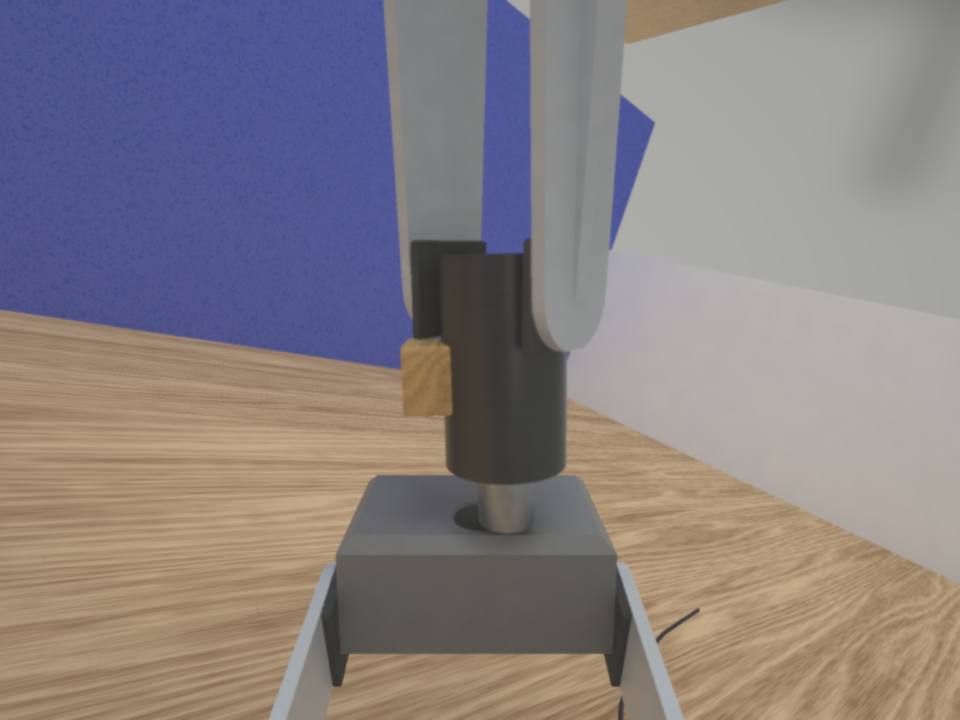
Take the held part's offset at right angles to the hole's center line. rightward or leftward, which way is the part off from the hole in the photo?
rightward
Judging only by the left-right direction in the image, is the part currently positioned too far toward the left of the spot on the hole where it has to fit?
No
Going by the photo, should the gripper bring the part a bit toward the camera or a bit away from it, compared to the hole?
A bit away from the camera, 3.5 mm.
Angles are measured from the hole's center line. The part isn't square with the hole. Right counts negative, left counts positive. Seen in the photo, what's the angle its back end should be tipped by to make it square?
-2°
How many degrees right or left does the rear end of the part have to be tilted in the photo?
2° right.
